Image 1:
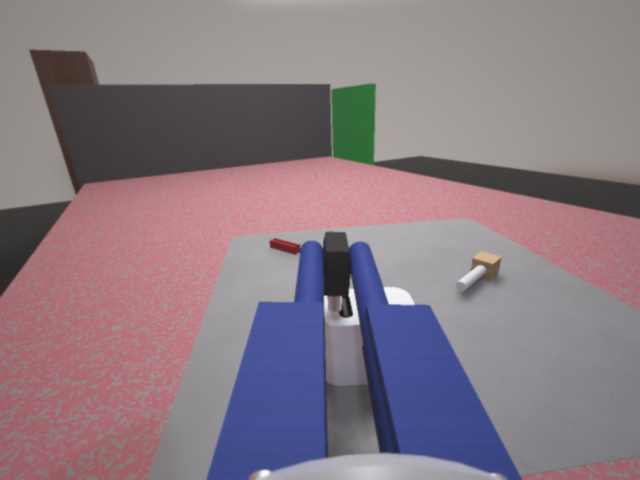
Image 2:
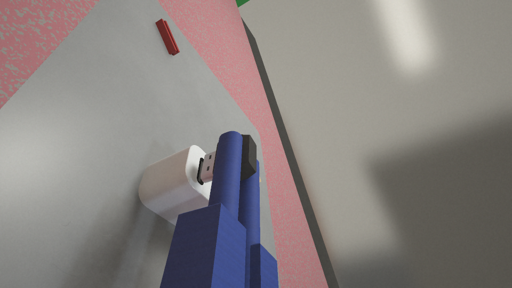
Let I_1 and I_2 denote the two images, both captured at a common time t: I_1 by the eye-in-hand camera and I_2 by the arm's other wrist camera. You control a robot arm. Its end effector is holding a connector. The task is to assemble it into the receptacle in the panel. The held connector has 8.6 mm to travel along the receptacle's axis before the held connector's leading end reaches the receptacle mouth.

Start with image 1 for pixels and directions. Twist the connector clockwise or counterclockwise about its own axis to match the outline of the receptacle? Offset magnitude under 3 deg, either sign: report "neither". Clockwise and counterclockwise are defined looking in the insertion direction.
neither
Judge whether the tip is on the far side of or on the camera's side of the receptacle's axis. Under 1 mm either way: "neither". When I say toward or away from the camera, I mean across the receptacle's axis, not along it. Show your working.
Image 1: tip at (333, 299), receptacle at (344, 305)
Image 2: tip at (205, 168), receptacle at (201, 170)
Let g be the gap along the axis, d the offset away from image 1's camera, and s the offset to the right in image 1
s ≈ -6.0 mm
In image 1 it looks 3.4 mm out along the axis: 0.84 g + 0.55 d + 0.01 s = 3.4
In image 2 it looks -0.6 mm across the axis (down is positive): -0.6 d + 0.8 s = -0.6
Solving: g = 8.7 mm, d = -7.0 mm
Answer: camera's side
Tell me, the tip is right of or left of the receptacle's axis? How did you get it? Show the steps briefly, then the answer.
Tip at (333, 299), receptacle at (344, 305)
Gap along the axis ≈ 8.6 mm
Pushed straight in, it lands at (334, 312)
Its miss has a component of 10.8 px left
Scale that way ≈ 1.8 px/mm
Offset = 10.8 / 1.8 = 6.0 mm
Answer: left
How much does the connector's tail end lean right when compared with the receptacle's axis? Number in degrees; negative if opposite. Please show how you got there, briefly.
Tip at (333, 299)
30 mm back along its center line: (336, 248)
If it were straight, that would be at (332, 248)
The difference has a component of 3.8 px right
At about 1.99 px/mm, that's 3.8 / 1.99 = 1.9 mm
Its tail end leans asin(1.9 / 30) = 4° that way, so its tip points left
Answer: 4
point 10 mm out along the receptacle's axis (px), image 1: (344, 290)
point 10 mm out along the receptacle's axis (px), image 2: (213, 165)
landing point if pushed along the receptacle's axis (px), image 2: (194, 172)
